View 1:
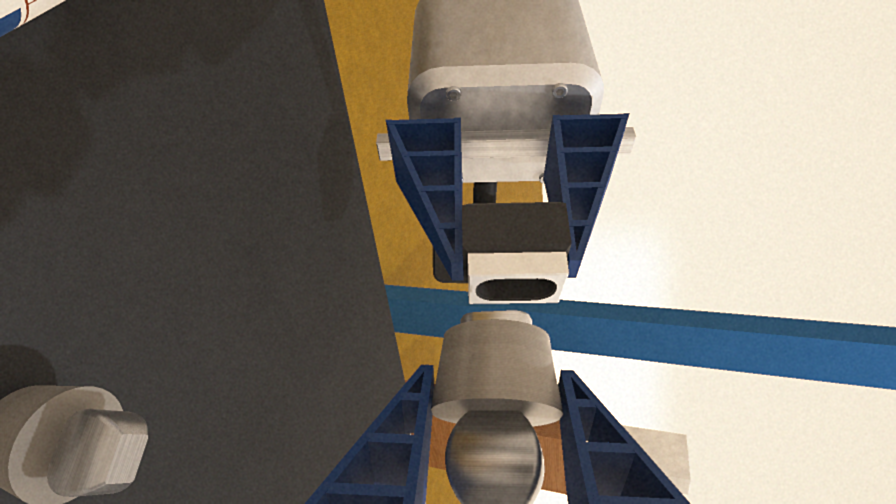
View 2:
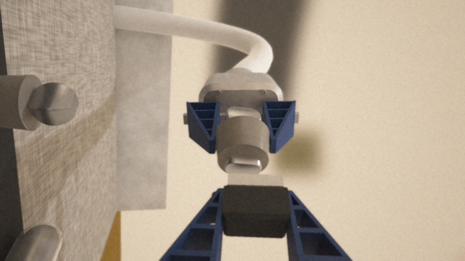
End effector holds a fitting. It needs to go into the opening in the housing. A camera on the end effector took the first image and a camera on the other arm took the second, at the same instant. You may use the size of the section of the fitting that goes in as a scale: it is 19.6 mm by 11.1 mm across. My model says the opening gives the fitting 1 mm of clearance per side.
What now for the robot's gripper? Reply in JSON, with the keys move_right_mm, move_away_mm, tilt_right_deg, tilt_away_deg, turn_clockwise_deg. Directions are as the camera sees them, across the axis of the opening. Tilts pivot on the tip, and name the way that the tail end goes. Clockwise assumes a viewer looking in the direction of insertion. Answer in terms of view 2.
{"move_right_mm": 5.9, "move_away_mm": 1.5, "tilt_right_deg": 3, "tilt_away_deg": 0, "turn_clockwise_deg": 10}
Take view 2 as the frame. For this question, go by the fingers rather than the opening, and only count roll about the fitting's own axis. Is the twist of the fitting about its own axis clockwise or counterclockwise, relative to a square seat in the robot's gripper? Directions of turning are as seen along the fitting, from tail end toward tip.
counterclockwise
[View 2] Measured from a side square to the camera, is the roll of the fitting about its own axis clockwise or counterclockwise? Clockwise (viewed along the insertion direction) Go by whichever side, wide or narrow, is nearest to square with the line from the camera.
counterclockwise
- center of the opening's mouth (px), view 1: [515, 290]
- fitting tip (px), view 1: [495, 318]
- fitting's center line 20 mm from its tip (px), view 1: [495, 391]
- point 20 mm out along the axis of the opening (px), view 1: [520, 358]
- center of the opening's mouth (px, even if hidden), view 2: [254, 184]
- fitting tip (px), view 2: [243, 170]
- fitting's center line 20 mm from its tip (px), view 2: [242, 142]
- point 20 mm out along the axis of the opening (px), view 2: [254, 155]
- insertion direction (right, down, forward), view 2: [-0.05, 0.69, -0.72]
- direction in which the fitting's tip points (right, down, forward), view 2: [0.00, 0.69, -0.72]
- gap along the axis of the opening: 8.0 mm
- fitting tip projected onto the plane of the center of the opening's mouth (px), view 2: [242, 182]
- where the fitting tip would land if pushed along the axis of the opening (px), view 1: [494, 292]
